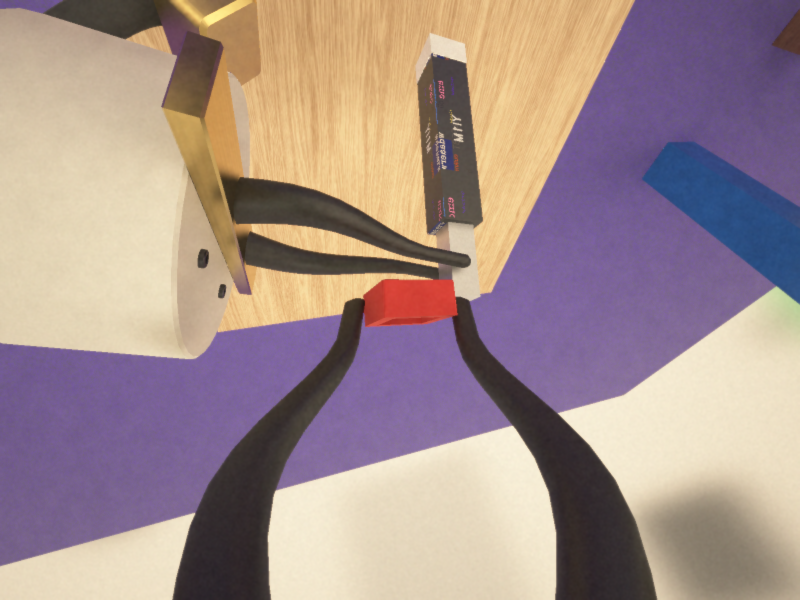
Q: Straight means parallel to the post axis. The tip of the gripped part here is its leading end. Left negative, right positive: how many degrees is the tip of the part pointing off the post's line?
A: -2°
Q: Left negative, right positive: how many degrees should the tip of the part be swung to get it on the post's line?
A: 2°
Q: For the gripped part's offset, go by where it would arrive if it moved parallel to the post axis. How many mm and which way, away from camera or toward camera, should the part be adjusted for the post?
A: 27.1 mm away from the camera.
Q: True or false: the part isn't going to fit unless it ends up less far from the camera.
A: False
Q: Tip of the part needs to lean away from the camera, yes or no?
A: Yes
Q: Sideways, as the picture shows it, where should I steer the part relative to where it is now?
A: Further right
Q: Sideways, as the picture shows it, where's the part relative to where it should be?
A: Too far left
